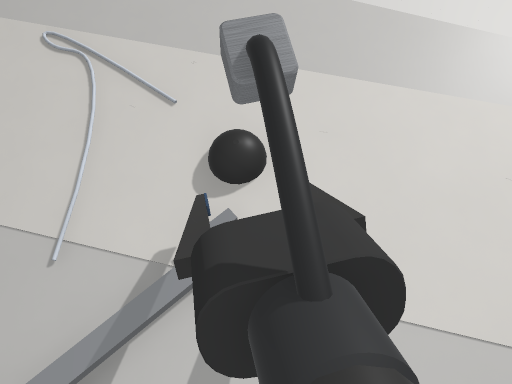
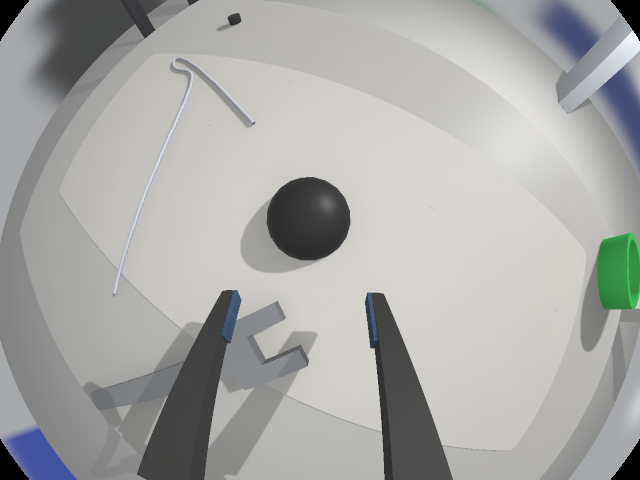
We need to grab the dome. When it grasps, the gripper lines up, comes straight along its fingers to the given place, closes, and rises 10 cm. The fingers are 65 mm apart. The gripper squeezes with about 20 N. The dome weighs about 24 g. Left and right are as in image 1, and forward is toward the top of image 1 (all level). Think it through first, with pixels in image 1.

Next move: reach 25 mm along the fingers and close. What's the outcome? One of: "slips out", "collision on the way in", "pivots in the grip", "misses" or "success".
Open fingertips: [205, 186] and [278, 170]
Their height above the table: 12 mm
Way in: clear.
Between the pads: nothing. They close 3 mm short of it.
Answer: misses
